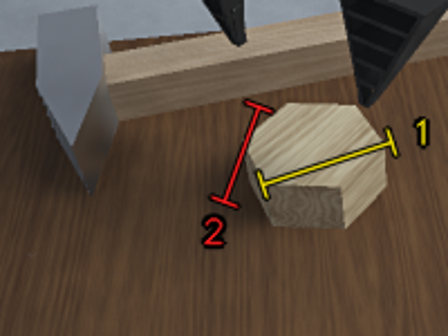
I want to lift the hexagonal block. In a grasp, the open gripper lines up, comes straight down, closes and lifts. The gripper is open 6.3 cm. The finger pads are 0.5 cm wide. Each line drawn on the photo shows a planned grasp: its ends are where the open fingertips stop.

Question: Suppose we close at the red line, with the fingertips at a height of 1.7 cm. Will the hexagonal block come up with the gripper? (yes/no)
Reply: no
